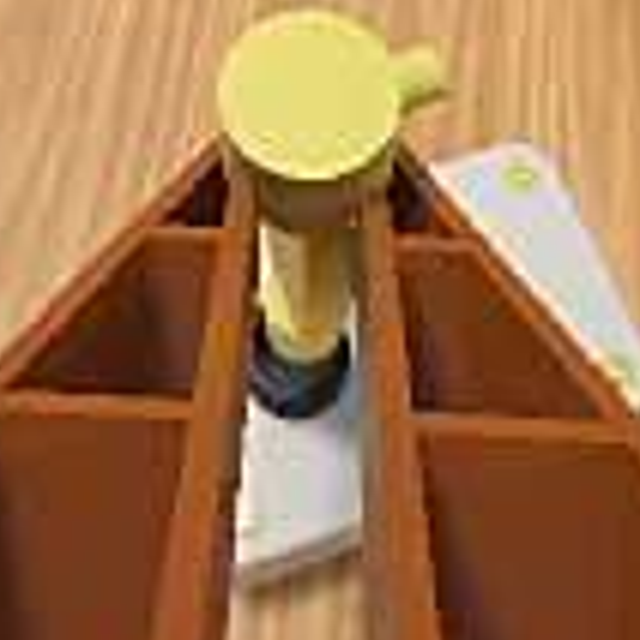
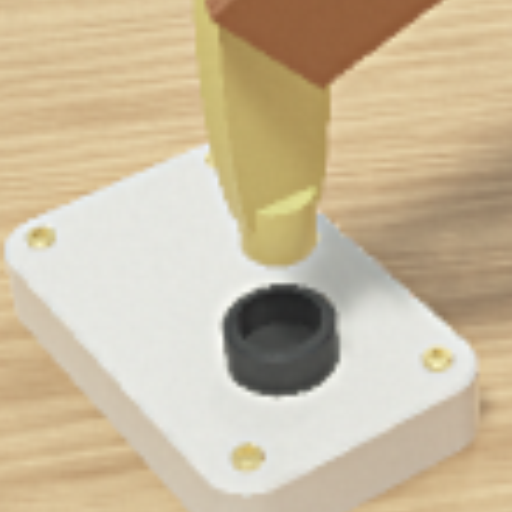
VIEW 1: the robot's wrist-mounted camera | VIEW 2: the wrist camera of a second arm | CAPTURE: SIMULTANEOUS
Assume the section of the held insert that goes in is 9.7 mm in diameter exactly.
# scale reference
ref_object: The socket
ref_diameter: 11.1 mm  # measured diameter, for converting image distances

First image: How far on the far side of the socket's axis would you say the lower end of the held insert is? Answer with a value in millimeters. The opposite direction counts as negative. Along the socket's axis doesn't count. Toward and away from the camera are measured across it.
-1.0
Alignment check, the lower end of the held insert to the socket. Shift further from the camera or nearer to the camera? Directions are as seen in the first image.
further
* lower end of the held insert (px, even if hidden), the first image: (303, 322)
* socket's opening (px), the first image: (294, 345)
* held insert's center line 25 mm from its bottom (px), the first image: (305, 244)
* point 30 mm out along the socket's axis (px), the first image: (295, 256)
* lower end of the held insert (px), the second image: (279, 243)
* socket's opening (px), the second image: (279, 319)
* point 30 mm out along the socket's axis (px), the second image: (261, 131)
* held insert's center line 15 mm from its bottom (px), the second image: (270, 147)
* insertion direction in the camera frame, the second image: [0.01, 0.78, 0.62]
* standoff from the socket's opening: 11.5 mm
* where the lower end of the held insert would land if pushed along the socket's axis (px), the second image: (285, 312)
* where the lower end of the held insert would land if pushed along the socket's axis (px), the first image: (302, 353)
